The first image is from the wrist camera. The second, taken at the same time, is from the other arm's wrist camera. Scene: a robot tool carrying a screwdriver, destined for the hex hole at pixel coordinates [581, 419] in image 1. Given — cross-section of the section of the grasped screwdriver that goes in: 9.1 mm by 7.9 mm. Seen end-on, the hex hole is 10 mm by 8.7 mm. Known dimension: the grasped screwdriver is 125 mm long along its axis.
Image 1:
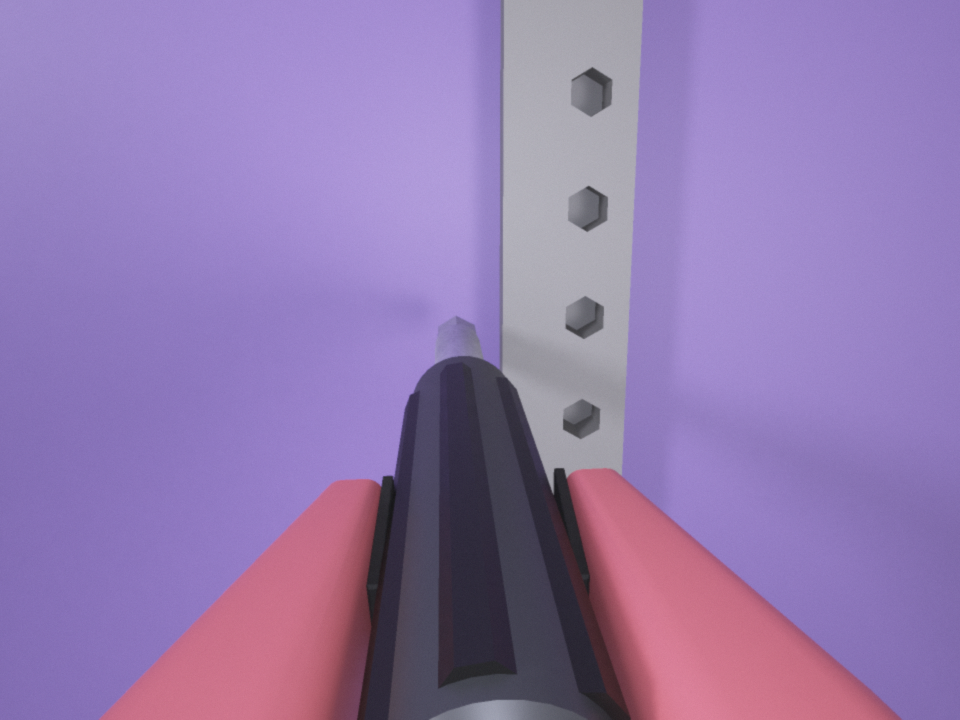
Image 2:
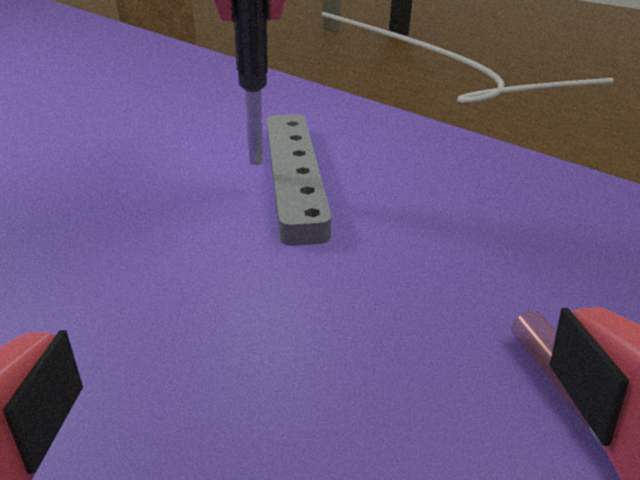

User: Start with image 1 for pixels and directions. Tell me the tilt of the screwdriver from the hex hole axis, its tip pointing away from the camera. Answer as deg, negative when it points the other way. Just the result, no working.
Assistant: -1.2
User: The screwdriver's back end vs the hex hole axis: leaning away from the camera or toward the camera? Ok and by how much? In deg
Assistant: Away, 1.2°
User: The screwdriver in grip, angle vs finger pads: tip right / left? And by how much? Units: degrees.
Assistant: Left, 1.5°
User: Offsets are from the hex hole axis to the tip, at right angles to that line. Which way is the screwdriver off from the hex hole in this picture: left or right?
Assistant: left
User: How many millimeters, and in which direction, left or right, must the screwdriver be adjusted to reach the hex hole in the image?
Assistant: 21.3 mm, right
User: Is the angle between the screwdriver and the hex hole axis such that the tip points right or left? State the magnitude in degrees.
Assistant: Left, 1.2°
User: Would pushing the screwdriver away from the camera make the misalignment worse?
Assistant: No
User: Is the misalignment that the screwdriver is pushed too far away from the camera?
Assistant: No
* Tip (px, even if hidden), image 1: (456, 335)
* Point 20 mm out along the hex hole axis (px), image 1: (596, 449)
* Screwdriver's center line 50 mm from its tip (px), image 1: (463, 408)
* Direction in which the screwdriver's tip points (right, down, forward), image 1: [-0.05, -0.25, 0.97]
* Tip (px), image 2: (255, 162)
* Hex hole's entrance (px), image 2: (307, 190)
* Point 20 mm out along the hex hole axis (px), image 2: (307, 159)
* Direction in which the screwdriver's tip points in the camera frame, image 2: [-0.04, 0.80, 0.60]
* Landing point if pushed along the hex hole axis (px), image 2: (256, 174)
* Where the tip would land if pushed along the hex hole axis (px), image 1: (456, 328)
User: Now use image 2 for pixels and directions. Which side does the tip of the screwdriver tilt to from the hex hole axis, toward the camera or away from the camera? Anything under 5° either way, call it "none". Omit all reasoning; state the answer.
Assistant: none
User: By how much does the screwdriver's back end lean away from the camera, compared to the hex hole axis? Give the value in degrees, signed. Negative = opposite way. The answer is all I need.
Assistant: -0.7
